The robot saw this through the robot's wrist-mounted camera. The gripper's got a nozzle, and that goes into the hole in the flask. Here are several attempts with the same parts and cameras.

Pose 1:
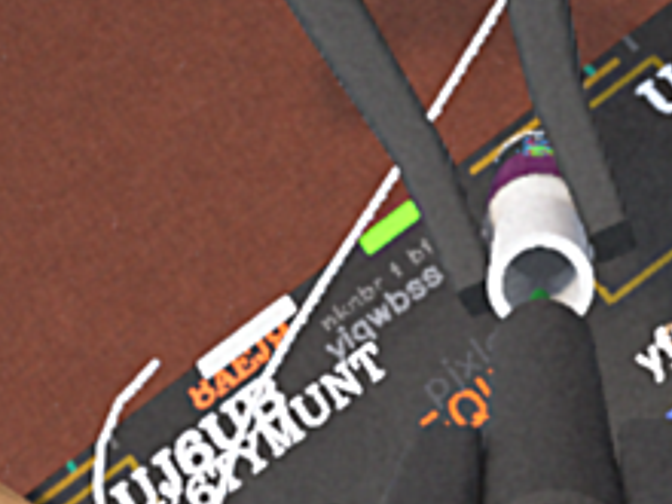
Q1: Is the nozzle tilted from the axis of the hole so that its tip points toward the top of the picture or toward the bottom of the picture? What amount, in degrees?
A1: down, 1.1°
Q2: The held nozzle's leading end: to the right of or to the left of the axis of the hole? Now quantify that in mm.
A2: left, 0.1 mm
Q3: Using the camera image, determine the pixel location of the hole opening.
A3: (540, 284)
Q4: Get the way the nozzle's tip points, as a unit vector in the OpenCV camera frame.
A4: [-0.03, -0.35, 0.93]
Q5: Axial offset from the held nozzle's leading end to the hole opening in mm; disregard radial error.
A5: Can't tell exactly from nearly end-on: about 0 to 16 mm. A look from the side would settle it.

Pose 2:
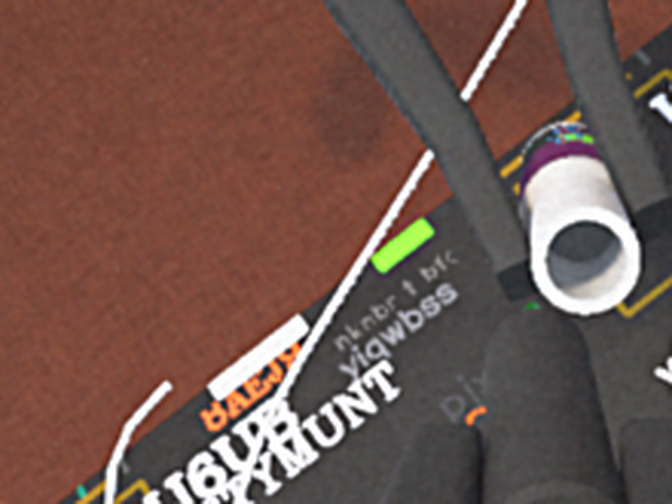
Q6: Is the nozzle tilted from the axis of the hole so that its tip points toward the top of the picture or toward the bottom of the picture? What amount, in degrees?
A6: down, 1.1°
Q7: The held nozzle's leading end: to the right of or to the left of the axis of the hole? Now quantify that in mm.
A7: left, 8.2 mm
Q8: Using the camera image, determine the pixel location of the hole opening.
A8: (585, 260)
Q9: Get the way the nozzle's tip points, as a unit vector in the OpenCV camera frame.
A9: [-0.04, -0.33, 0.94]
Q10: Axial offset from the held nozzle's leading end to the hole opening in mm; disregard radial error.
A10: Can't tell exactly from nearly end-on: about 0 to 10 mm. A look from the side would settle it.

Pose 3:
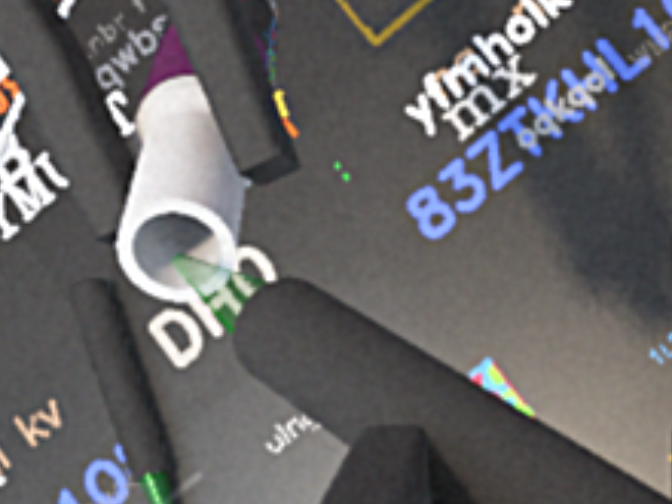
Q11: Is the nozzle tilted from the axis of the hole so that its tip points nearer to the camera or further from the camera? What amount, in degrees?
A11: further, 18.0°
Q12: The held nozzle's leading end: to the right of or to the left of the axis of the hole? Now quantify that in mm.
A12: right, 0.4 mm
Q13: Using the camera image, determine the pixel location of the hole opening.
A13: (177, 251)
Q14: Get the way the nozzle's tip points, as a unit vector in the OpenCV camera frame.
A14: [-0.62, -0.39, 0.68]
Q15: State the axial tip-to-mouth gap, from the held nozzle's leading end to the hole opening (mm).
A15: 5.0 mm

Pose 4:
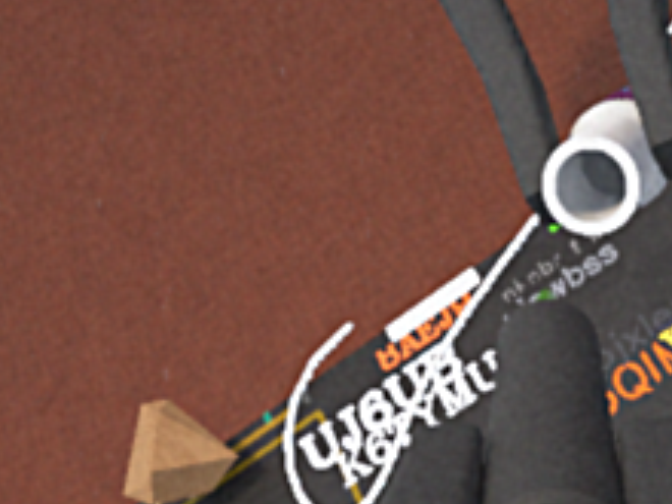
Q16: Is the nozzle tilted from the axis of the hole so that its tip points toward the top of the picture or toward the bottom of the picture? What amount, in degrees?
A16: up, 0.2°
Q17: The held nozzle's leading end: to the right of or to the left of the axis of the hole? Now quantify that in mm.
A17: left, 2.4 mm
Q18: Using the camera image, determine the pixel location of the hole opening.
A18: (590, 185)
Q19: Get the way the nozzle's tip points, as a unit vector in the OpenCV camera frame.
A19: [-0.02, -0.35, 0.94]
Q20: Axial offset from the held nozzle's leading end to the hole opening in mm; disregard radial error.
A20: Can't tell exactly from nearly end-on: about 14 to 40 mm. A look from the side would settle it.

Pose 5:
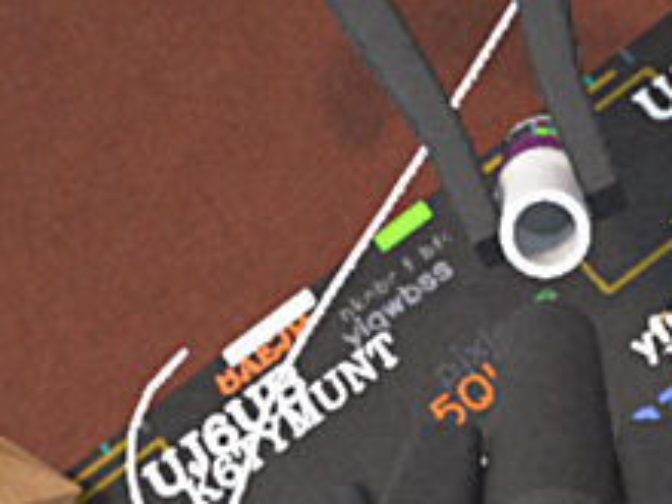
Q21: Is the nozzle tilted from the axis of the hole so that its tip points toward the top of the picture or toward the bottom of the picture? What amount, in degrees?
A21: 0.0°
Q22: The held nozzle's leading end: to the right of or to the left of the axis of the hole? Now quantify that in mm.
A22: 0.0 mm
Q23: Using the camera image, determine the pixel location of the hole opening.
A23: (545, 233)
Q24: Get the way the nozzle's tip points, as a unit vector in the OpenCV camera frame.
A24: [-0.02, -0.35, 0.94]
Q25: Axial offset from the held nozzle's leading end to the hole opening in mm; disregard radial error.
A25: Can't tell exactly from nearly end-on: about 34 to 62 mm. A look from the side would settle it.

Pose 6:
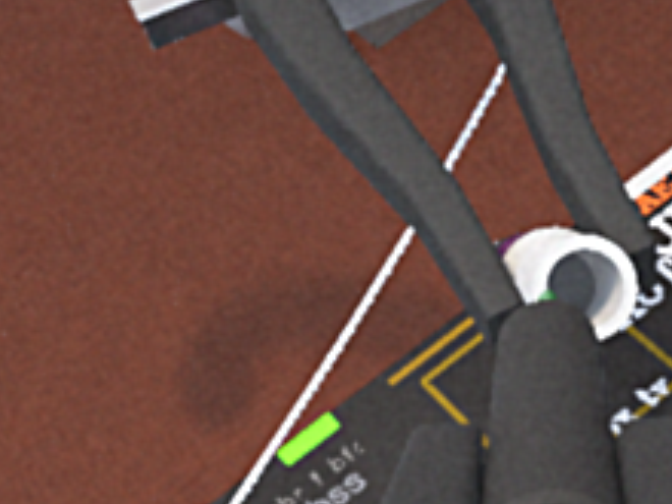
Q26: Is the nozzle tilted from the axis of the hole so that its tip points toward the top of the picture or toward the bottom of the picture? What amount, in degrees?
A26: up, 12.4°
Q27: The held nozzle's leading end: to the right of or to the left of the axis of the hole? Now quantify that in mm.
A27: left, 6.5 mm
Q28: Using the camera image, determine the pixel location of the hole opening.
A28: (585, 288)
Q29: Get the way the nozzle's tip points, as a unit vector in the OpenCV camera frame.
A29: [-0.02, -0.35, 0.94]
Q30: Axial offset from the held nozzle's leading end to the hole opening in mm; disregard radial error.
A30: Can't tell exactly from nearly end-on: about 0 to 13 mm. A look from the side would settle it.

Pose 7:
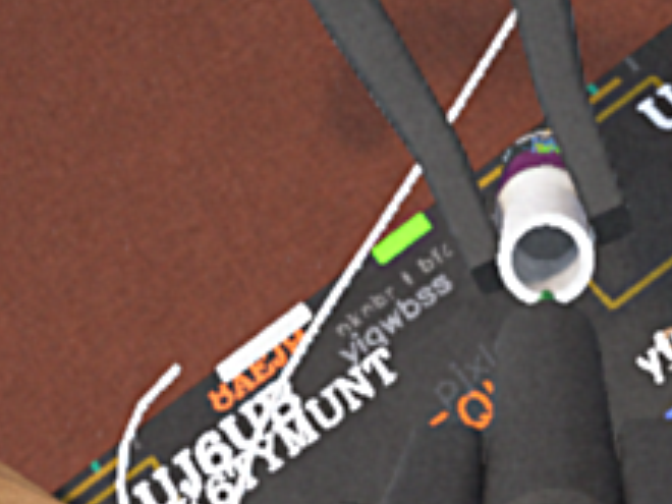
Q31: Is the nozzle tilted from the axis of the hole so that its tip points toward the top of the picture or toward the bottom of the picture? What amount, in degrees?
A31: up, 0.1°
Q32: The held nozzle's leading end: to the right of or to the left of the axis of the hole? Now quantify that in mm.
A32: 0.0 mm
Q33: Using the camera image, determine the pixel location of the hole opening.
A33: (546, 259)
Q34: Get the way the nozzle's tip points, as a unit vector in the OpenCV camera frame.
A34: [-0.02, -0.35, 0.94]
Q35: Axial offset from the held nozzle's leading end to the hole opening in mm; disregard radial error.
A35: Can't tell exactly from nearly end-on: about 17 to 43 mm. A look from the side would settle it.

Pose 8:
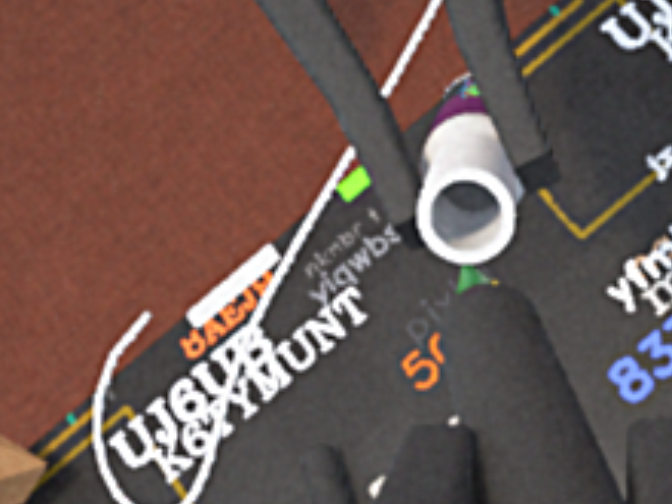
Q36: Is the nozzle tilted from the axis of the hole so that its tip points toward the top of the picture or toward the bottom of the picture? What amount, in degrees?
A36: down, 0.2°
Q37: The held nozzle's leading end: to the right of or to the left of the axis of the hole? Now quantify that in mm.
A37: right, 1.5 mm
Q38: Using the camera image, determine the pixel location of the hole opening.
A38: (466, 216)
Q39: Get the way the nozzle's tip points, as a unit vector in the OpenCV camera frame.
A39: [-0.15, -0.40, 0.90]
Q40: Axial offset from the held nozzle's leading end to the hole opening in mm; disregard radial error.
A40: Can't tell exactly from nearly end-on: about 15 to 40 mm. A look from the side would settle it.
